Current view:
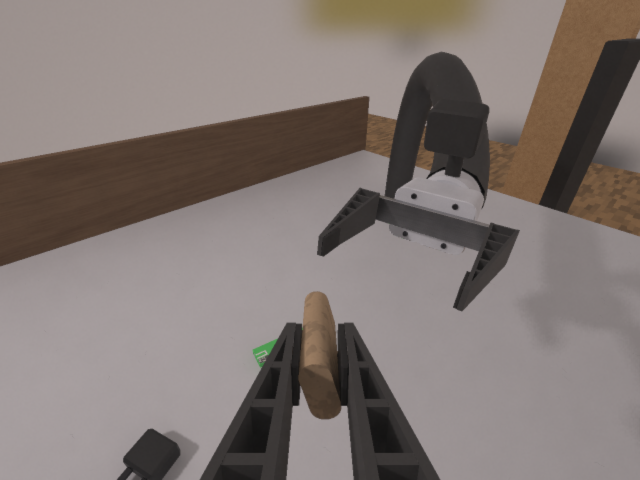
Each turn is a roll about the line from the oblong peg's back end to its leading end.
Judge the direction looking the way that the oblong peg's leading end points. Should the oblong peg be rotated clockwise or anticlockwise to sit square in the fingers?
clockwise
